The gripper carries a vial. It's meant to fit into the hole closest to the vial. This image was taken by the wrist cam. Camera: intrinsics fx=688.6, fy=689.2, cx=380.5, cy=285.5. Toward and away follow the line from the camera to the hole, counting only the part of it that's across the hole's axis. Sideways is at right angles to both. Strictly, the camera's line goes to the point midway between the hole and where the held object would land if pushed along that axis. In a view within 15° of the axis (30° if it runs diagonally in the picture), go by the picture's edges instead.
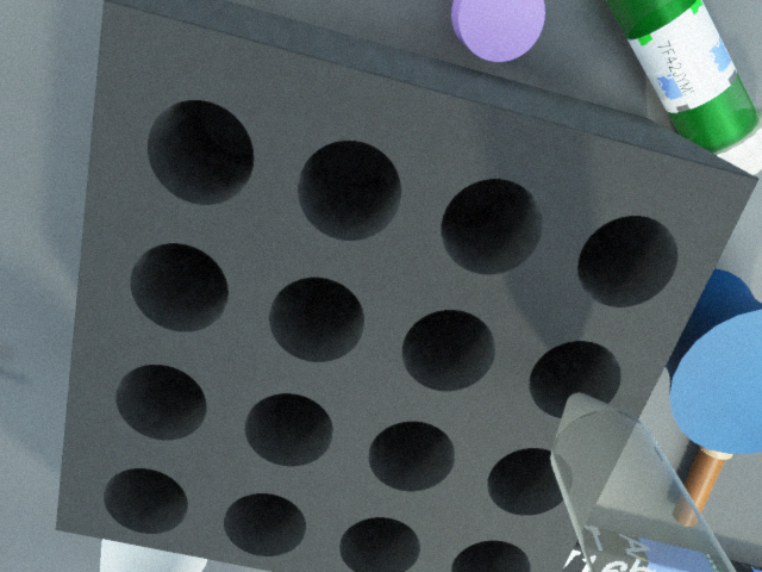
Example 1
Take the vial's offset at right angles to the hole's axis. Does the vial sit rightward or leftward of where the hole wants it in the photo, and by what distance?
Leftward, 2 mm
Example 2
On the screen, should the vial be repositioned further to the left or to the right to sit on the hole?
It should be repositioned further to the right.
